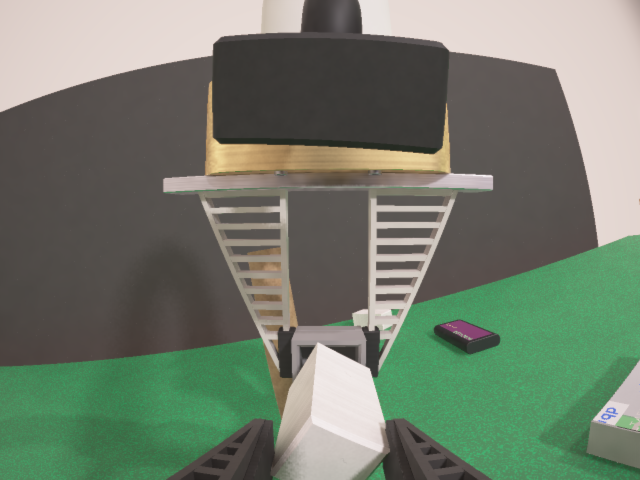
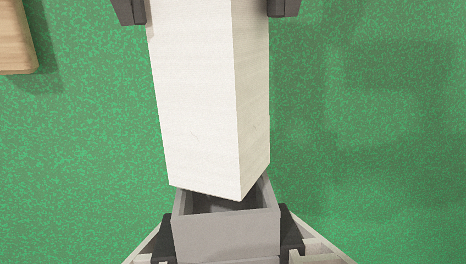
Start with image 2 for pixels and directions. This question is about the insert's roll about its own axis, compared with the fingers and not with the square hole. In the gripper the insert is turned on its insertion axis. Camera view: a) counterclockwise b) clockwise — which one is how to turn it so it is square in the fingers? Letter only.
a
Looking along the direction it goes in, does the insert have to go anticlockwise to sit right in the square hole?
Yes
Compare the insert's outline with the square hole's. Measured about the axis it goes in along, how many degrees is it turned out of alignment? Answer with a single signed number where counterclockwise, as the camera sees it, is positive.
-29.7 degrees
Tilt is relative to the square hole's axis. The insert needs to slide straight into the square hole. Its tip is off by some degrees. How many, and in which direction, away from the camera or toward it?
2.9 degrees, toward the camera.
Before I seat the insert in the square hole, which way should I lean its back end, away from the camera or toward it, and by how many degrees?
Toward the camera, by 2.9 degrees.
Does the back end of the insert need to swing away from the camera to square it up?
No
